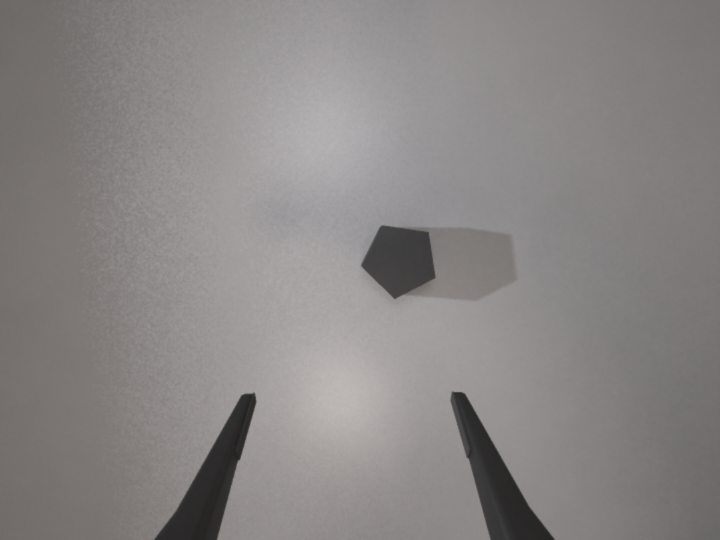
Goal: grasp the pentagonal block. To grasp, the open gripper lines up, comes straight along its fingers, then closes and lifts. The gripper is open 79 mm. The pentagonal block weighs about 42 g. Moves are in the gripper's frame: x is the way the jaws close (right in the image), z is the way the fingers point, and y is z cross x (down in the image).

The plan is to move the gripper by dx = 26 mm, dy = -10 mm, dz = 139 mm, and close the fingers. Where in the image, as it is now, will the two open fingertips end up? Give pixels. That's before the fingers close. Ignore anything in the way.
(335, 234) and (445, 234)

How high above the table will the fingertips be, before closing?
12 mm

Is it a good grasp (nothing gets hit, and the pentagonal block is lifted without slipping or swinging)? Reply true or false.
true

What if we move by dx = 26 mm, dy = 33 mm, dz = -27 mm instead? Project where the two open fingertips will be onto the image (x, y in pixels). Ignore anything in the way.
(319, 513) and (523, 510)
